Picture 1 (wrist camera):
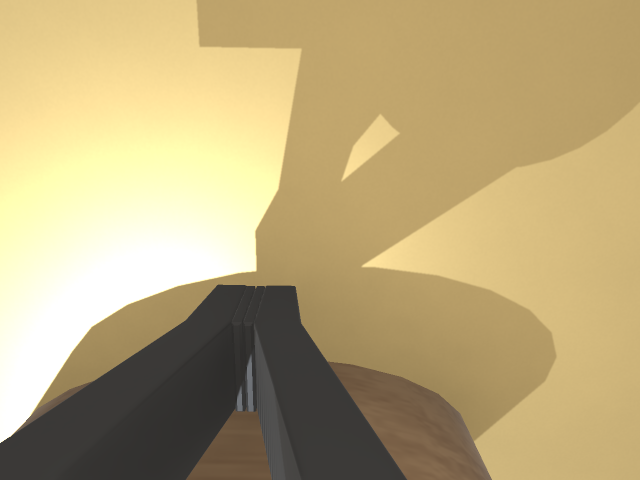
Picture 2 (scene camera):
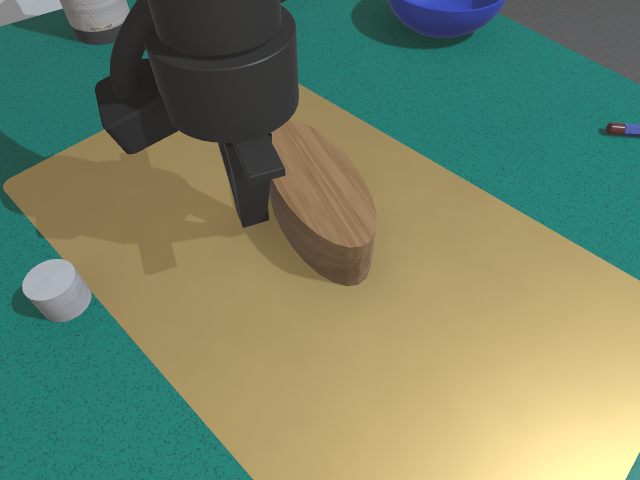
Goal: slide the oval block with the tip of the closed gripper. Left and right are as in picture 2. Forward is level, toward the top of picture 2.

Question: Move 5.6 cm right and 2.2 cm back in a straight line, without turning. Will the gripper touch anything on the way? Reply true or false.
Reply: true
